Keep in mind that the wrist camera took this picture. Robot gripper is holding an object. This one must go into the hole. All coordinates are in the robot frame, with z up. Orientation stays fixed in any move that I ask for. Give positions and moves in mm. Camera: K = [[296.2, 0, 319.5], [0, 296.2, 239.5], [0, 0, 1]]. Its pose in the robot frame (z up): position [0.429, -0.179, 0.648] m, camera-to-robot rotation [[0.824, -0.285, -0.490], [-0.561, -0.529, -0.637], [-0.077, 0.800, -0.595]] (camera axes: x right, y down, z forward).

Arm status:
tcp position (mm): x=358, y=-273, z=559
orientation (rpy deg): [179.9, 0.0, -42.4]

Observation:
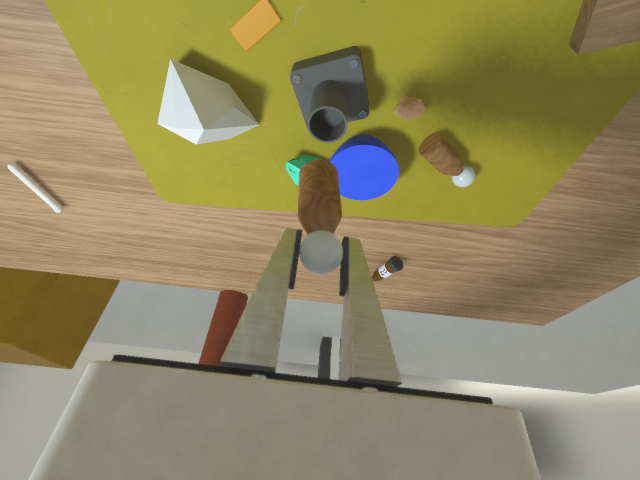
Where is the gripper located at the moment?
x=358, y=-273, z=559
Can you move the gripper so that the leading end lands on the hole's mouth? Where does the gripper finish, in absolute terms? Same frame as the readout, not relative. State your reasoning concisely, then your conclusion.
Now at x=358, y=-273, z=559
Move by x=-1, y=-4, z=-58
x: 358 - 1 = 357
y: -273 - 4 = -277
z: 559 - 58 = 501
Answer: x=357, y=-277, z=501
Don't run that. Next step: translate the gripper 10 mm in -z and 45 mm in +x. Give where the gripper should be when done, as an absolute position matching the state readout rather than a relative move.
x=403, y=-273, z=549
